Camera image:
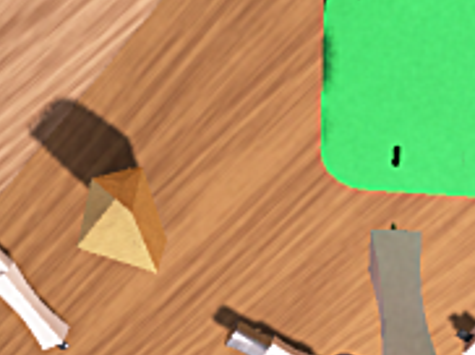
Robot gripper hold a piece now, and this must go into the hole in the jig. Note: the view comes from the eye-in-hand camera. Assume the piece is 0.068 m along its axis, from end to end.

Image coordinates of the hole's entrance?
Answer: (396, 156)
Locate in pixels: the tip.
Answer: (392, 232)
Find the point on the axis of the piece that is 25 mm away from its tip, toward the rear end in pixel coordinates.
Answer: (403, 334)
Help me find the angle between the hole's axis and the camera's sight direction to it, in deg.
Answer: 30.6°
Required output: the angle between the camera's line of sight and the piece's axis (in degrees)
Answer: 35.8°
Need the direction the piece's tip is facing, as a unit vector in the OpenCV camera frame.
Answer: [-0.02, -0.59, 0.80]
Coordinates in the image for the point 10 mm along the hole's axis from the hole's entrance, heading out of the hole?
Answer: (394, 186)
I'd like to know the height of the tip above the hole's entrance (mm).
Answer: 20 mm
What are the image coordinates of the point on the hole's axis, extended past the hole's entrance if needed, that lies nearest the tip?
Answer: (393, 219)
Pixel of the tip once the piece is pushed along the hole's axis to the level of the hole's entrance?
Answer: (395, 168)
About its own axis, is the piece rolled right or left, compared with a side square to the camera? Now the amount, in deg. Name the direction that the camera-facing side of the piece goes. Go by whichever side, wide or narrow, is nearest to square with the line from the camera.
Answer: Hard to tell from this view: probably between 17.0° left and 16.0° right. A closer look or another angle would help.
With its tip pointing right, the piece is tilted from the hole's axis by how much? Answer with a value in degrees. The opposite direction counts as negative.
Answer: -5.0
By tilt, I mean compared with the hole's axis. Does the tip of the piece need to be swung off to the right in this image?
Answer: Yes.
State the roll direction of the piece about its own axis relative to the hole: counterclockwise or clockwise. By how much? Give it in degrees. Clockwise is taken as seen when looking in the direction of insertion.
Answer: Hard to tell from this view: probably between 25.0° clockwise and 8.0° counterclockwise. I'd look again from closer, or from another side.
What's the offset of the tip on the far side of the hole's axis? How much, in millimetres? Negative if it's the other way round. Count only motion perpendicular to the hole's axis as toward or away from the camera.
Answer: 3
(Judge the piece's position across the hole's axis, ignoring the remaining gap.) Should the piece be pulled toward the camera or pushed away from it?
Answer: pulled
